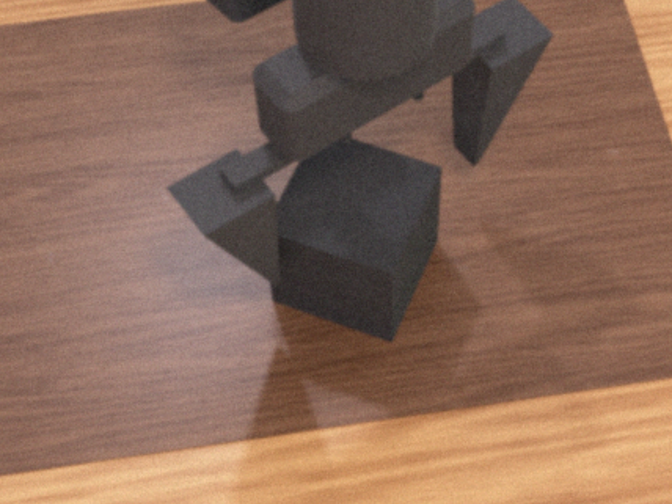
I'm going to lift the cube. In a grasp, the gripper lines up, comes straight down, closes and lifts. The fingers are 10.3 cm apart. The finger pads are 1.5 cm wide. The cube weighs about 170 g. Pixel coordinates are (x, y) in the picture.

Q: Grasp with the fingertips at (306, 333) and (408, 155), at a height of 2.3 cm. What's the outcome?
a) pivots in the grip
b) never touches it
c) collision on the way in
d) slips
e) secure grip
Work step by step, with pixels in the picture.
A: Way in: clear.
The fingers overlap it by 3.4 cm from their tips.
Width at the pads: 5.7 cm
Once gripped, the pads press on it head-on.
Weight: about 170 g
Center of mass: (354, 235), 0.1 cm horizontally from the middle of where it's gripped
The pads can hold that.
Answer: e
